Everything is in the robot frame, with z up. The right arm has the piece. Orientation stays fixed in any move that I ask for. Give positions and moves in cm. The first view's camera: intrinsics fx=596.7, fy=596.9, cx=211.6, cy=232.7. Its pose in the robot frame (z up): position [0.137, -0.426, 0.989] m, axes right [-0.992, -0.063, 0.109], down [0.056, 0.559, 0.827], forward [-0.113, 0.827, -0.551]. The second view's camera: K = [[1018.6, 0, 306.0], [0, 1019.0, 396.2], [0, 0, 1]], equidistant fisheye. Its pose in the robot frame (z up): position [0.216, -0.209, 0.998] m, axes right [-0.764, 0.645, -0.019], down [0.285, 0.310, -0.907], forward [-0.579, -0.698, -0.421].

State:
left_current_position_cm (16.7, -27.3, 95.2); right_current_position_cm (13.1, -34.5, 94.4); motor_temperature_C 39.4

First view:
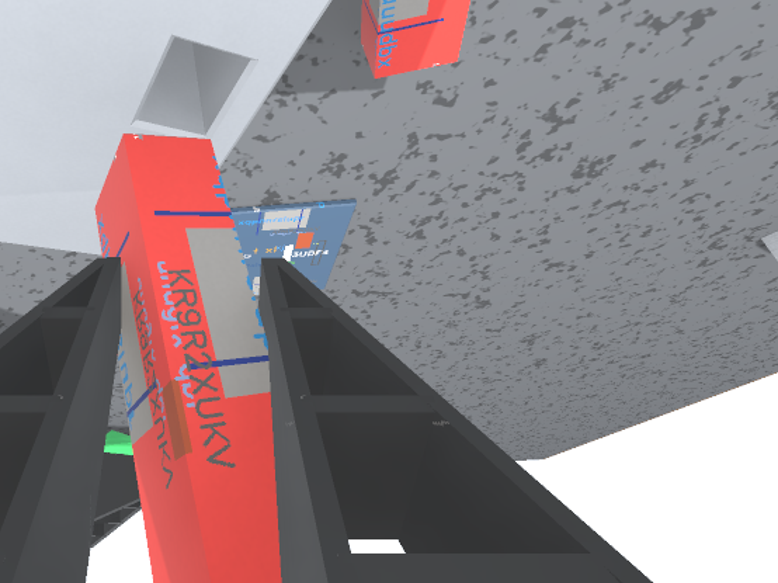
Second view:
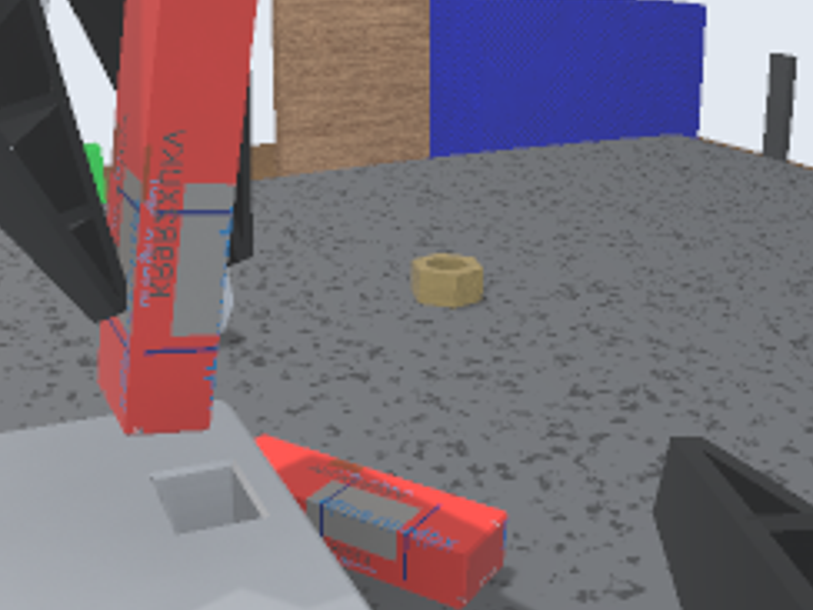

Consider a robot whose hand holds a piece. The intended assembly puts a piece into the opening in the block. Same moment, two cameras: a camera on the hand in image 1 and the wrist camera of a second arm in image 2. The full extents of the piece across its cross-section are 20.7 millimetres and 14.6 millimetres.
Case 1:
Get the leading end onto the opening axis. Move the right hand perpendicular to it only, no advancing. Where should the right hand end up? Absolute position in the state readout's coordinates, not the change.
(12.2, -34.3, 94.4)
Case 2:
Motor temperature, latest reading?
39.4 C
